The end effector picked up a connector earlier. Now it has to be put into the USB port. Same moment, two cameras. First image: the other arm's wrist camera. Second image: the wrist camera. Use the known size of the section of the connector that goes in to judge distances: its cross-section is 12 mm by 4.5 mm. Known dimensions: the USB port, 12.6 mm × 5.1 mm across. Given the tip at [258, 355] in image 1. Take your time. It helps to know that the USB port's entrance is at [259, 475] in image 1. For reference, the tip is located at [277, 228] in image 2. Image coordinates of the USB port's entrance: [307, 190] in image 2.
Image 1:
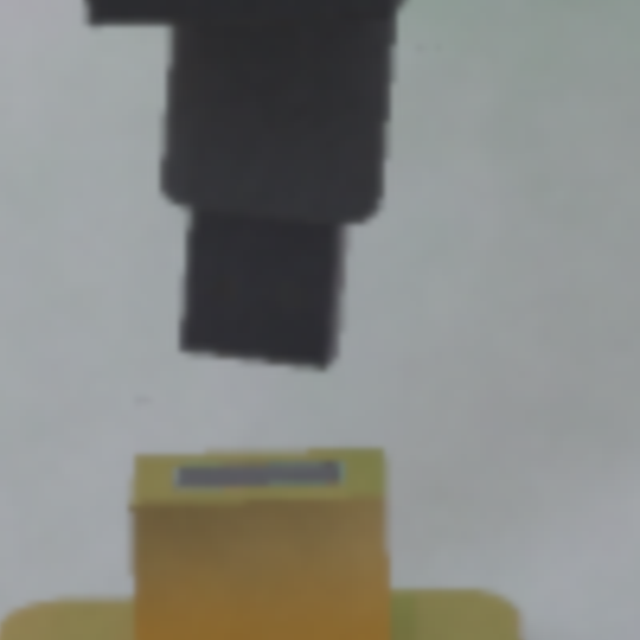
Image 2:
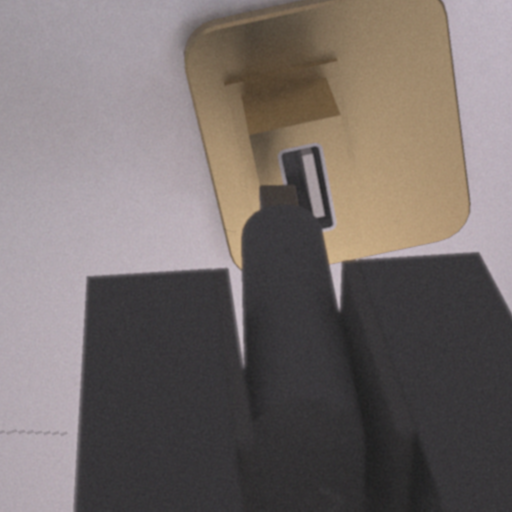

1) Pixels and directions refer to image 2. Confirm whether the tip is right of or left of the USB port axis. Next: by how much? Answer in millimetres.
Left, 5.0 mm
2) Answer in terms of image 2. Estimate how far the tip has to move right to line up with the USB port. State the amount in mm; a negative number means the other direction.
+5.0
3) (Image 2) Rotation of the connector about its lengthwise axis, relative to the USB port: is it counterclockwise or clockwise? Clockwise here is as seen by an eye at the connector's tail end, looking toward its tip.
Clockwise
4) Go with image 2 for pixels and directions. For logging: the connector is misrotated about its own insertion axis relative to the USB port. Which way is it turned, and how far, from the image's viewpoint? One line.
clockwise 11 degrees
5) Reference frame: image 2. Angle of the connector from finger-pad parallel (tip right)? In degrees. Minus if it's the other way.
+5
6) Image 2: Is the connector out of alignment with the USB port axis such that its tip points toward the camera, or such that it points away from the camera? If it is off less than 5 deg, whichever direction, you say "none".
Away
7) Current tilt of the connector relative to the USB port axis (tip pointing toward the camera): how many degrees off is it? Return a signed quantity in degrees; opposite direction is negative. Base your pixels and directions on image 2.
-6
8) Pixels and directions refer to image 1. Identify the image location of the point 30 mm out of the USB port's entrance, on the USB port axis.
[243, 98]
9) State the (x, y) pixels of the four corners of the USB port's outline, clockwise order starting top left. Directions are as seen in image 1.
[179, 467], [340, 462], [340, 483], [176, 488]
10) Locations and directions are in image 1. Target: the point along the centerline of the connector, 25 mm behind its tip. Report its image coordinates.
[282, 40]
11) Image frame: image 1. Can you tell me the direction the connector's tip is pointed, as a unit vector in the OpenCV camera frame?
[-0.07, 0.96, 0.26]
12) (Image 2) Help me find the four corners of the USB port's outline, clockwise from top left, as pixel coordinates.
[280, 153], [318, 144], [334, 226], [297, 234]
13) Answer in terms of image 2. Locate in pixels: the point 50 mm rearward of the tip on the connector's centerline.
[305, 484]
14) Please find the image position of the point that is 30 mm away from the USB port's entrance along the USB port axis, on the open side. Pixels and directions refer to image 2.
[344, 323]
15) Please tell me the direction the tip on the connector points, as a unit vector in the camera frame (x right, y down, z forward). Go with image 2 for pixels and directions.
[0.00, -0.33, 0.94]
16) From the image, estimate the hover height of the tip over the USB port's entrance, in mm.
8.2 mm
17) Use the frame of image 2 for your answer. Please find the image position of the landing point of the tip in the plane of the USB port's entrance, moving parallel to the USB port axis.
[270, 197]
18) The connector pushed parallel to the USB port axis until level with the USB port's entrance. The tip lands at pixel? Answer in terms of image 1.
[262, 455]
